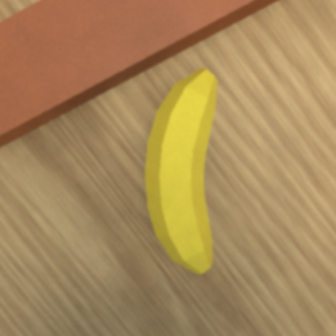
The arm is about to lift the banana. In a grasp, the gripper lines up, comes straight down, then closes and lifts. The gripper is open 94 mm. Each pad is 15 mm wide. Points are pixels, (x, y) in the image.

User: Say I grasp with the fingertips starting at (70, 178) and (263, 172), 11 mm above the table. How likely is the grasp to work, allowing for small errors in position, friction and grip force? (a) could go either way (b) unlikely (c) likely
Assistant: a
